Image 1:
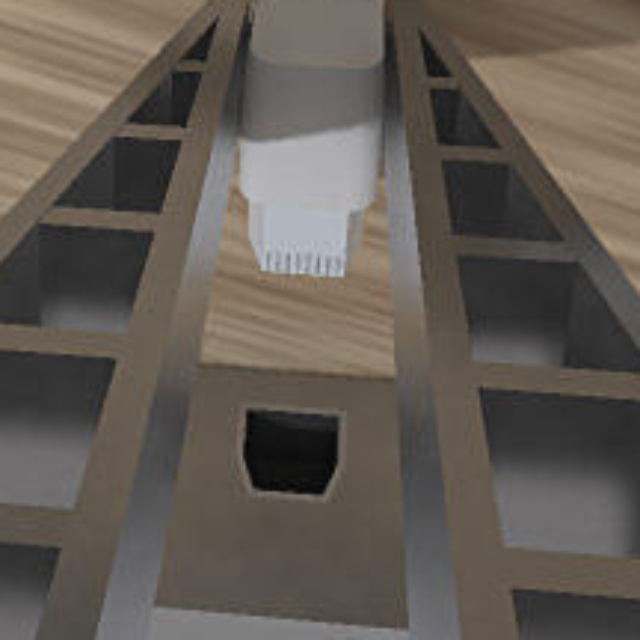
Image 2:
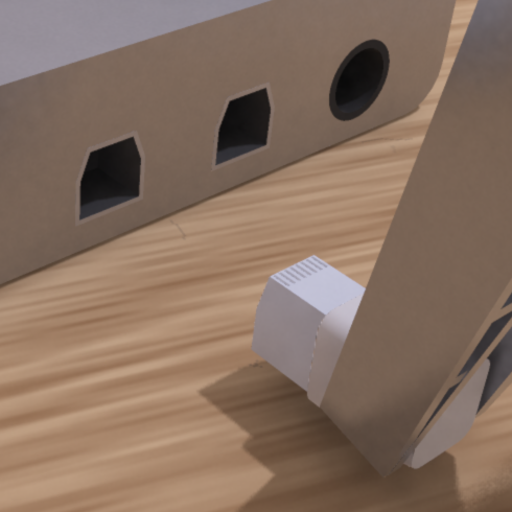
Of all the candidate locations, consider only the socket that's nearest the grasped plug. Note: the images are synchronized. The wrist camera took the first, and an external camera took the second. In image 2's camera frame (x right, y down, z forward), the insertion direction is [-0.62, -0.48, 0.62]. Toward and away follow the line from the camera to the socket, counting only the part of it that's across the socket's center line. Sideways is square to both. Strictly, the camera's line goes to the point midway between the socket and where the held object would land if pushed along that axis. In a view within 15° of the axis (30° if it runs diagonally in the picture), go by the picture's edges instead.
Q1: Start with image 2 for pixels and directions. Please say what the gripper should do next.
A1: It's lined up and straight, so guide it straight in.
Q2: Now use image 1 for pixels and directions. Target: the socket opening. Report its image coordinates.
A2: (290, 451)
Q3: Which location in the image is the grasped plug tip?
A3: (305, 234)
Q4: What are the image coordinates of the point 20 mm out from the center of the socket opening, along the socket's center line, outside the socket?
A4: (296, 372)
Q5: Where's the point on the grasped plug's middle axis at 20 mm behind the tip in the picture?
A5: (312, 122)
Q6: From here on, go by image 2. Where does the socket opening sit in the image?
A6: (110, 176)
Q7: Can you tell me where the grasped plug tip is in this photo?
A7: (286, 299)
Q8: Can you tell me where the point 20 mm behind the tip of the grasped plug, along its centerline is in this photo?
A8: (373, 360)
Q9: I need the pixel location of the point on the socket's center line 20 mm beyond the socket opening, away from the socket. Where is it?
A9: (175, 222)
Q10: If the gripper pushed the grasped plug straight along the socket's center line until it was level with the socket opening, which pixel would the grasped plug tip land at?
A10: (110, 176)
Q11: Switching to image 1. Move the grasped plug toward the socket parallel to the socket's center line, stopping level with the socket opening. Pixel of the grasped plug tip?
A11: (290, 451)
